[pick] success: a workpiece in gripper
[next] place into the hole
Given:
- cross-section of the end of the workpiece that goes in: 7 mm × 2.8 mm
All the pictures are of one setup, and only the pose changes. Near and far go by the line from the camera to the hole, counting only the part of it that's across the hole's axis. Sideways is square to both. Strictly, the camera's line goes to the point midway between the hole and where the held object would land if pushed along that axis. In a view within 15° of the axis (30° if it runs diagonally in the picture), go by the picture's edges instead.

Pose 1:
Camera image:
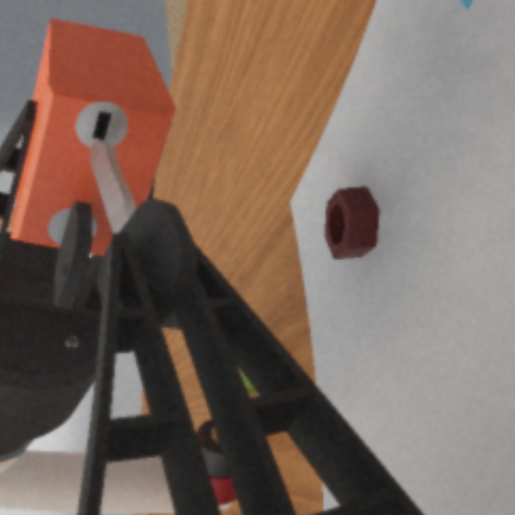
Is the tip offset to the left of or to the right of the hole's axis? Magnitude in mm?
1.4 mm left
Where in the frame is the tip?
[98, 143]

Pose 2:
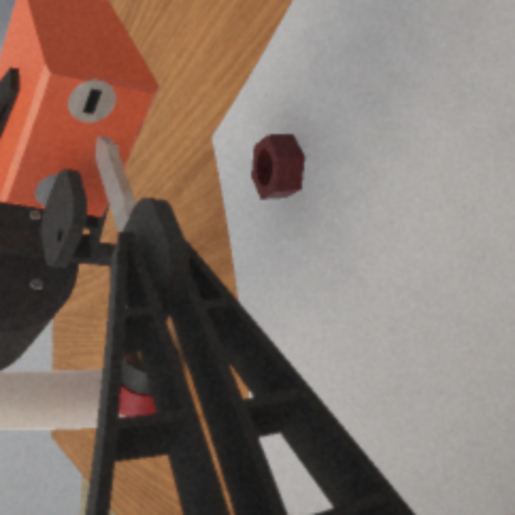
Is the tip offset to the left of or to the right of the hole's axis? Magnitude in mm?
0.8 mm left
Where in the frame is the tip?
[102, 140]

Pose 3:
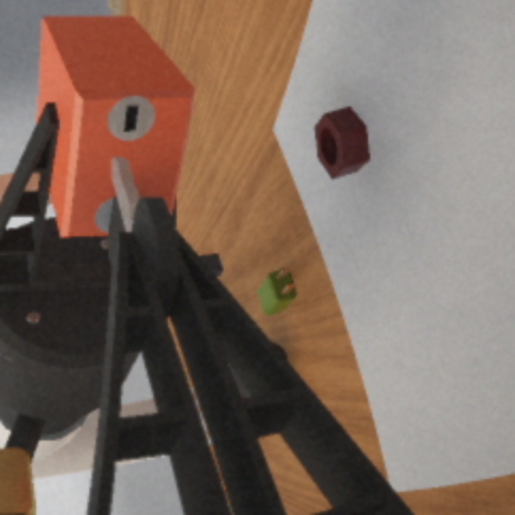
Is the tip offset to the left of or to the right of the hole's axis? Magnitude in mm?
8.0 mm left
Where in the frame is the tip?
[117, 160]

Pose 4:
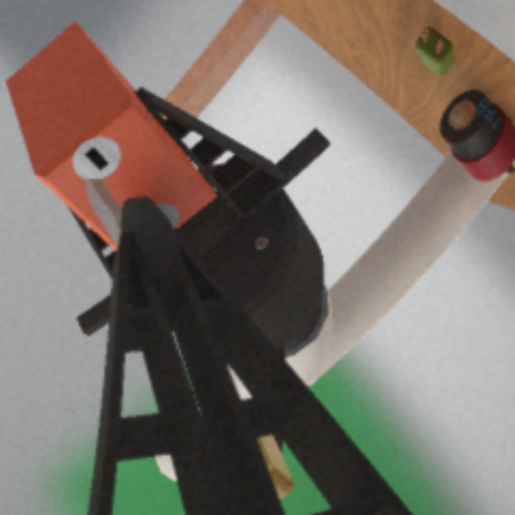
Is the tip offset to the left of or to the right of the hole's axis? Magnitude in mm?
4.0 mm left
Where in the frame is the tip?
[91, 182]

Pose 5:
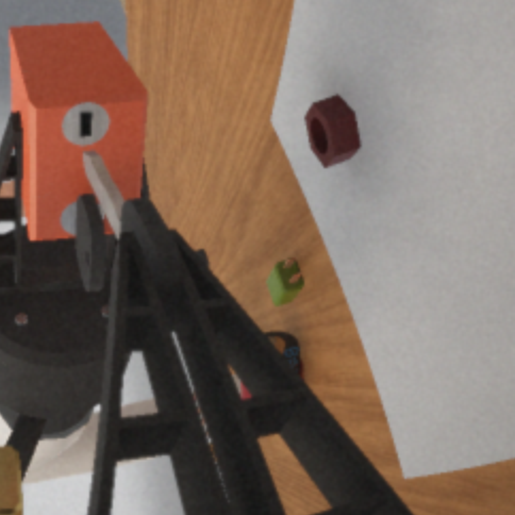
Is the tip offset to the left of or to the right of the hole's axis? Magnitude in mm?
2.3 mm left
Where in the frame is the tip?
[88, 154]
